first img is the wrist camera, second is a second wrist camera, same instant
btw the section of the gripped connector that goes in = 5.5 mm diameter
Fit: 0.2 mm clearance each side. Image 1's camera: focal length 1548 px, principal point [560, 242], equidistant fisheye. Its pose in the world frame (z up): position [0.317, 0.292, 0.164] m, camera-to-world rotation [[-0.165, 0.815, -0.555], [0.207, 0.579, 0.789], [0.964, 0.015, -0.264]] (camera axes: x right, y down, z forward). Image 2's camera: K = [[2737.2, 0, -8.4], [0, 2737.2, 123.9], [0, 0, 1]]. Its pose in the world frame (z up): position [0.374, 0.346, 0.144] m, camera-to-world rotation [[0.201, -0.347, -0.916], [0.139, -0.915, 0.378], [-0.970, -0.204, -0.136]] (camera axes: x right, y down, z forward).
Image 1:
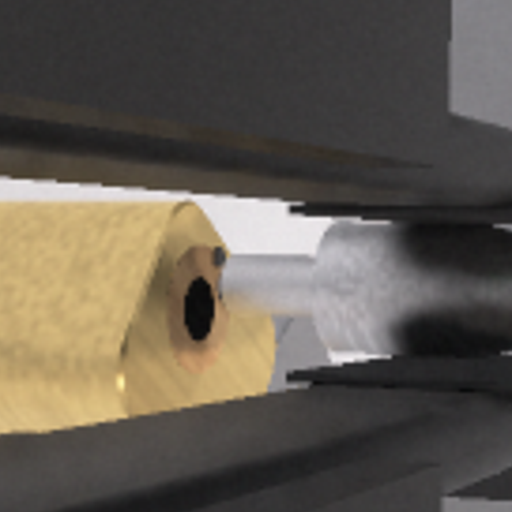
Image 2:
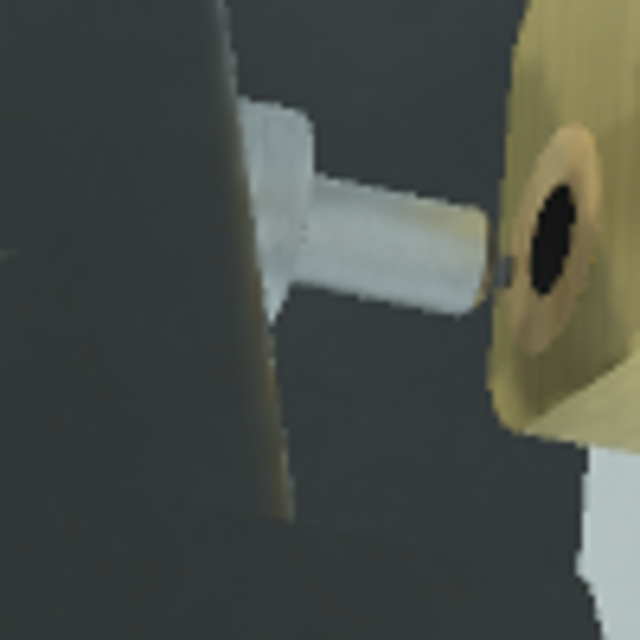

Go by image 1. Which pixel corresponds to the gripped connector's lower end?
[226, 283]

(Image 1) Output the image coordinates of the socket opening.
[199, 309]

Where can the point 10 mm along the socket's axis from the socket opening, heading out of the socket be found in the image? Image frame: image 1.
[298, 312]

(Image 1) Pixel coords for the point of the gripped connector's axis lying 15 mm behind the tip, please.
[381, 288]

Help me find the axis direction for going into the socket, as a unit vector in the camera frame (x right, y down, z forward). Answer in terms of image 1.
[-0.96, -0.02, 0.26]

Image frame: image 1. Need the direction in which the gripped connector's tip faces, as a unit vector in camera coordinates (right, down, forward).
[-0.96, -0.02, 0.26]

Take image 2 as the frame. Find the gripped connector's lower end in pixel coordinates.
[482, 266]

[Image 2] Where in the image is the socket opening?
[552, 239]

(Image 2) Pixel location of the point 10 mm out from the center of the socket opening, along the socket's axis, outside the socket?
[364, 199]

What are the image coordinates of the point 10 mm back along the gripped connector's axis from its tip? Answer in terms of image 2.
[295, 227]

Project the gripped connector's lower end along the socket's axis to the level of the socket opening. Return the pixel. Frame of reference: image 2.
[536, 277]

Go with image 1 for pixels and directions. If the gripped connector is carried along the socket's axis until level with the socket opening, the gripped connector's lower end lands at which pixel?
[198, 283]

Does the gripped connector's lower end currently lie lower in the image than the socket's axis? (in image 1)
No

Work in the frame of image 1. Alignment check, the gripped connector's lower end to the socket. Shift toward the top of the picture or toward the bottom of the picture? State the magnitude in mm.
2.4 mm down

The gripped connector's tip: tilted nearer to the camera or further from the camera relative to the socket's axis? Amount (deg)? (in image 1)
0 degrees
